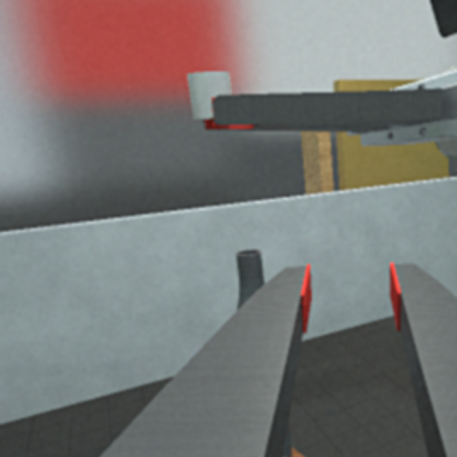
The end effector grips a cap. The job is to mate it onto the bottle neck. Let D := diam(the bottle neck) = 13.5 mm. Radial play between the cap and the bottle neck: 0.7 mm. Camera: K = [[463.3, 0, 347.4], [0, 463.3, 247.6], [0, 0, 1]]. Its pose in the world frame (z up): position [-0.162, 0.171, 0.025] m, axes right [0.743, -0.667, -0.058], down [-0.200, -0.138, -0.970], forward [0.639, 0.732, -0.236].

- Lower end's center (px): (214, 118)
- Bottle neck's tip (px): (248, 252)
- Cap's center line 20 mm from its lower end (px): (208, 74)
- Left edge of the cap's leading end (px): (194, 119)
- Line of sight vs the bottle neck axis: 77 degrees
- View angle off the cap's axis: 90 degrees
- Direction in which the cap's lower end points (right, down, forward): [0.06, 0.95, 0.29]
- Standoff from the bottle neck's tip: 69.0 mm
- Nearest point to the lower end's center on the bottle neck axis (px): (233, 117)
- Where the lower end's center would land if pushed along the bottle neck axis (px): (231, 255)
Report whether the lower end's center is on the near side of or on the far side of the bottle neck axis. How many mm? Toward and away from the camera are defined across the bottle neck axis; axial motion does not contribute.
Unclear from this view: probably between 11.0 mm to the near side and 6.0 mm to the far side. A closer look or another angle would help.
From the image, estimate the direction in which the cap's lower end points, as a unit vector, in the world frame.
[0.04, 0.04, -1.00]
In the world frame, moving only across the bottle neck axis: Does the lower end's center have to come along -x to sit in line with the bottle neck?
No
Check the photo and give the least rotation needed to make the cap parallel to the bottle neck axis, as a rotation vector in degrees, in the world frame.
[-2, 2, 0]
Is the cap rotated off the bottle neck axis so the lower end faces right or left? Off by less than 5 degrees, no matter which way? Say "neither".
neither
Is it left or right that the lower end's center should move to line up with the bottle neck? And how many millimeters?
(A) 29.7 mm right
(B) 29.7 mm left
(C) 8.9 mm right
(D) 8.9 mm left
C
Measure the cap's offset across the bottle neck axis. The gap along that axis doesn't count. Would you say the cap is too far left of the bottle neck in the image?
Yes
